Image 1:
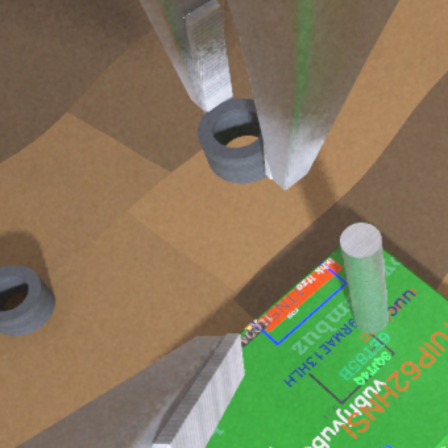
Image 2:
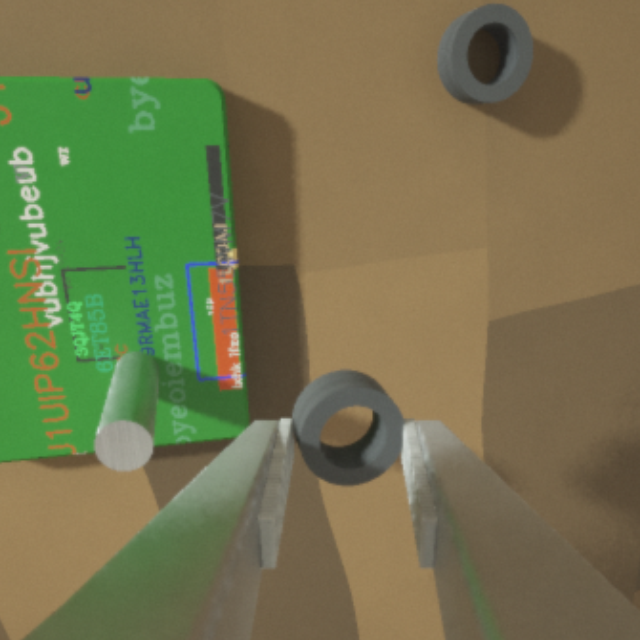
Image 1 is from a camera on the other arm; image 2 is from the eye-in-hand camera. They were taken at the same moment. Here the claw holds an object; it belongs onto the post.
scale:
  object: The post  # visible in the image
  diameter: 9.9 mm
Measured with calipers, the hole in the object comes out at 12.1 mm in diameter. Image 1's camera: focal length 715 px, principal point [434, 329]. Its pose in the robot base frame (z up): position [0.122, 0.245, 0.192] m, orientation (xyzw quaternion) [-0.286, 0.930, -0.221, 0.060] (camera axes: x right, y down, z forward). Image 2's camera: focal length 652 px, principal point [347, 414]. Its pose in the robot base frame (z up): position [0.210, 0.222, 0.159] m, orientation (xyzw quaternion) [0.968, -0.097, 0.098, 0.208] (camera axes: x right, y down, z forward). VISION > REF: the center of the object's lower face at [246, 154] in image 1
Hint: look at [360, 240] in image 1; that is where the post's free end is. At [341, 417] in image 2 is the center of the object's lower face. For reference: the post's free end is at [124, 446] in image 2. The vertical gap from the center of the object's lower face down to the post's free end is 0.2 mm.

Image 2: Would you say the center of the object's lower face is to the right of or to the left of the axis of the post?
Right
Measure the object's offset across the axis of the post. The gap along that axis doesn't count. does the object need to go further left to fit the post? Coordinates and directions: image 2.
yes
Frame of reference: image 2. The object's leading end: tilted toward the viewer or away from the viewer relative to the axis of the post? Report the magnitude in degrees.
0°
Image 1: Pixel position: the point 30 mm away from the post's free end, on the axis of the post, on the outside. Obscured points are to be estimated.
[349, 156]
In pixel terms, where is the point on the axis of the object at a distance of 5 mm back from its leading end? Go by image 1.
[241, 140]
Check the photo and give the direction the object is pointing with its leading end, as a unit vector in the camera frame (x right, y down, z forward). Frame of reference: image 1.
[-0.02, 0.45, 0.90]
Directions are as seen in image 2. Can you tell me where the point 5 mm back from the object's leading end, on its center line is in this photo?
[347, 427]
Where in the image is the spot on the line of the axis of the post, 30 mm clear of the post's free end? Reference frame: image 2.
[106, 541]
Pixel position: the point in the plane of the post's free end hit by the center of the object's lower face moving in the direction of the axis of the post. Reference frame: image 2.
[341, 416]
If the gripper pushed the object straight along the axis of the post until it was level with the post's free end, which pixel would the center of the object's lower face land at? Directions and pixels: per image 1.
[246, 154]
